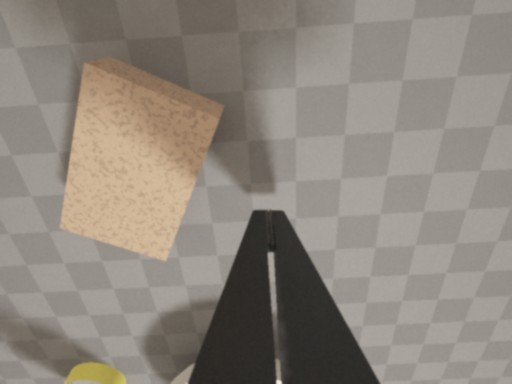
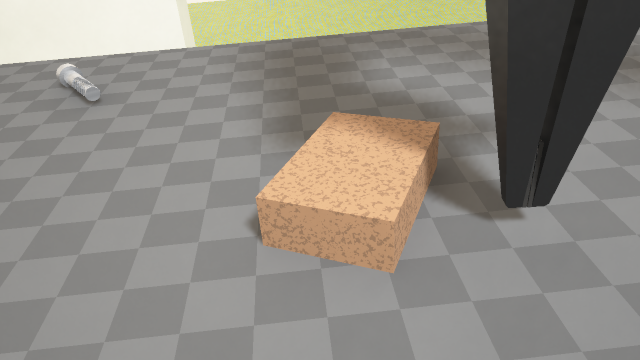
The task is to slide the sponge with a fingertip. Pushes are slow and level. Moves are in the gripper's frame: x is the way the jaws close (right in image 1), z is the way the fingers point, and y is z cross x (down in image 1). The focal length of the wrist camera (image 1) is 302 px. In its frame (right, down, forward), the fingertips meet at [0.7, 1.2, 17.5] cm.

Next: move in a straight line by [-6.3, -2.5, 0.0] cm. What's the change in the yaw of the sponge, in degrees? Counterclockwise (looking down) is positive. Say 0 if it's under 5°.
0

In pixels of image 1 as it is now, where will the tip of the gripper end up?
[153, 170]

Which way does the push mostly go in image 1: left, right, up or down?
left

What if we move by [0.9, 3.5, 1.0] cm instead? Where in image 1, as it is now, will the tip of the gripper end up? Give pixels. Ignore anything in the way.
[278, 248]

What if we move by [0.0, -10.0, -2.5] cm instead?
[285, 10]

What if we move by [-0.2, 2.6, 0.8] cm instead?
[262, 239]

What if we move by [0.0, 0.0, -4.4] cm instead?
[271, 266]

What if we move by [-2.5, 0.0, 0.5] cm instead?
[225, 207]

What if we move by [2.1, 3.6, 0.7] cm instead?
[296, 252]
